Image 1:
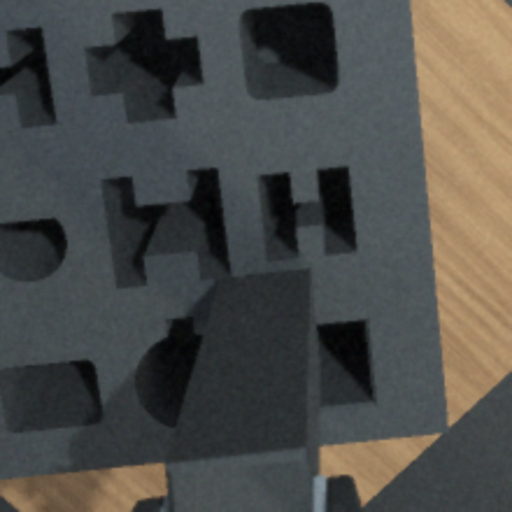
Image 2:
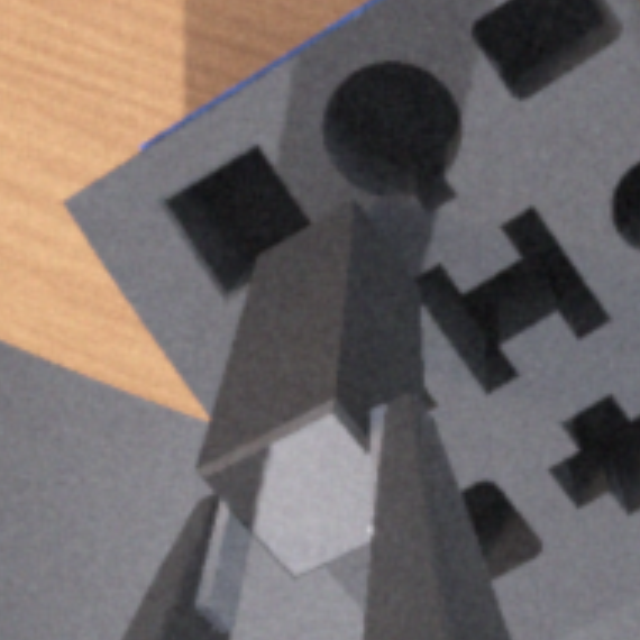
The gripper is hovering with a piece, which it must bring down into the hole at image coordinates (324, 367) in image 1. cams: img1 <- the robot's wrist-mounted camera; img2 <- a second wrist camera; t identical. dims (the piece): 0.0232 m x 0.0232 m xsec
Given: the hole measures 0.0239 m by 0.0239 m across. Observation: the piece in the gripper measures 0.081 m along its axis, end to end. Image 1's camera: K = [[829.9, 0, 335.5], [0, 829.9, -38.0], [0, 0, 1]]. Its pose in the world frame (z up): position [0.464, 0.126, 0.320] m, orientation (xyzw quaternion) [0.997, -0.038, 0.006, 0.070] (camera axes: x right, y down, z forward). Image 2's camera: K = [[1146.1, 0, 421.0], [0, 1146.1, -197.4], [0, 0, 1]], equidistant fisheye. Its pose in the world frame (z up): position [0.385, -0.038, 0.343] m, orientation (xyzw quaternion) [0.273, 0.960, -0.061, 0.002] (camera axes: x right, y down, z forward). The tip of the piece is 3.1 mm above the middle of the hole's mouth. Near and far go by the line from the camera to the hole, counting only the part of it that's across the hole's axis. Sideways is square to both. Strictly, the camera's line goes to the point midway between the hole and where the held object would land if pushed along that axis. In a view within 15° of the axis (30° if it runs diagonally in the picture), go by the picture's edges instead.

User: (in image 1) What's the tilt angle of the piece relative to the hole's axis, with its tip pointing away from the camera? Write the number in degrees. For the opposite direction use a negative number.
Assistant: 7.7
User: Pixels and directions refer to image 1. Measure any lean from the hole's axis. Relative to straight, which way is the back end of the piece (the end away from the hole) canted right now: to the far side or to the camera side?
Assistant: Camera side
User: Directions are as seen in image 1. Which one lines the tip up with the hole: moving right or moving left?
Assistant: right
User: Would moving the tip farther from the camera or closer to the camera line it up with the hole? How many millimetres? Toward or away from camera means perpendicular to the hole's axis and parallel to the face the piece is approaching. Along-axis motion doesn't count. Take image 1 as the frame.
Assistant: farther, 16.4 mm
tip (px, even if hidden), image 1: x=270, y=315
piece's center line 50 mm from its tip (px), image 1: x=256, y=422
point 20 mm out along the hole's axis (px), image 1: x=325, y=419
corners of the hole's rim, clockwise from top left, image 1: x=275, y=331, x=365, y=322, x=373, y=404, x=285, y=413
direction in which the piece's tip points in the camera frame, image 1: [-0.02, 0.00, 1.00]
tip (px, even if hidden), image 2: x=339, y=270
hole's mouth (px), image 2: x=241, y=221
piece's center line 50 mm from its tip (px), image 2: x=325, y=390
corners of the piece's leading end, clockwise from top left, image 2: x=267, y=255, x=353, y=204, x=411, y=283, x=326, y=332
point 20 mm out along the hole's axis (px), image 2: x=221, y=247
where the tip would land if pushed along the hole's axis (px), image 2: x=341, y=266
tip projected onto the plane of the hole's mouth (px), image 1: x=271, y=308
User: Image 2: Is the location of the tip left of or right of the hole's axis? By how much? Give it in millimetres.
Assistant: right, 22.0 mm
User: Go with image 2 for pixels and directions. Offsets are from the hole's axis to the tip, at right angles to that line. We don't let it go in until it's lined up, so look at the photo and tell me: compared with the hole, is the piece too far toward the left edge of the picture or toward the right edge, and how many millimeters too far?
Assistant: Toward the right edge, 22.0 mm
